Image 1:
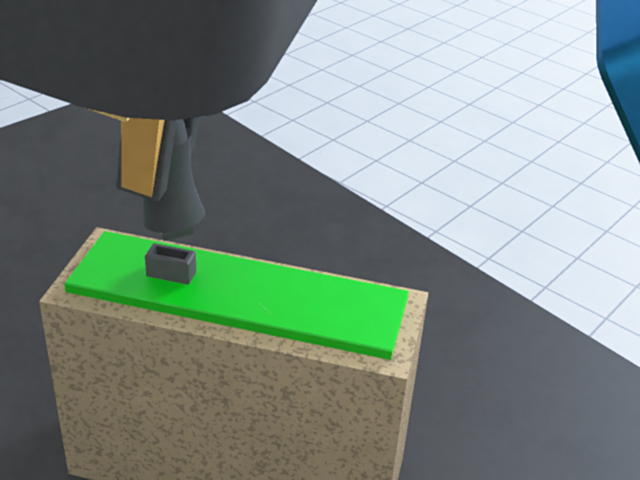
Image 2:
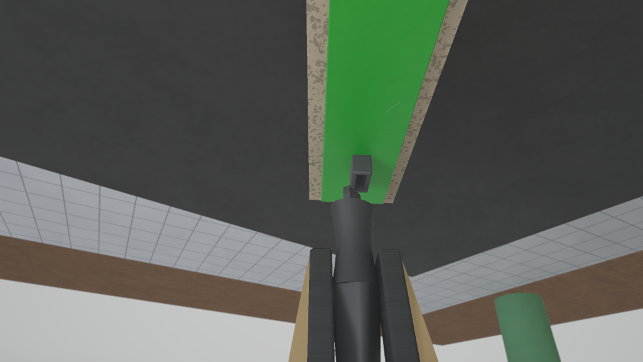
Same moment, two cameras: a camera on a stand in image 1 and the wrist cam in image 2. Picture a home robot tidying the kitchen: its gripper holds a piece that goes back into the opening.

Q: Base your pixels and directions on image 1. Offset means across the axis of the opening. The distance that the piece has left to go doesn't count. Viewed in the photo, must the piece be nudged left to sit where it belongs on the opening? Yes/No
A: Yes
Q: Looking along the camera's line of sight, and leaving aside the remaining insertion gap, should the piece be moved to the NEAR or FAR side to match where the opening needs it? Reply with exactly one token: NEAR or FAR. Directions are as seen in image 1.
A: NEAR
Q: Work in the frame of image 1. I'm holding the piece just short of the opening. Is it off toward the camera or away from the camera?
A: It's off away from the camera.
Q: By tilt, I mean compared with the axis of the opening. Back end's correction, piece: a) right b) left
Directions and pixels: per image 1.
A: a
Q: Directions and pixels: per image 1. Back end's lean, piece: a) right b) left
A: b
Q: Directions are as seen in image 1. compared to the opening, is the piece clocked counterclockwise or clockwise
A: counterclockwise
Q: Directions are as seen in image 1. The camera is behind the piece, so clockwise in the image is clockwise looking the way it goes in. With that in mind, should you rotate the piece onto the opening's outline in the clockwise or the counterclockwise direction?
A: Rotate it in the clockwise direction.
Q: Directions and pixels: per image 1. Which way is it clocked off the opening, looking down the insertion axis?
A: Counterclockwise
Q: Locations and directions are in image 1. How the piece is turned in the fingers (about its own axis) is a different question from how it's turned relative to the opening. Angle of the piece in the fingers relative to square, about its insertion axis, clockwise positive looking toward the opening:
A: -31°
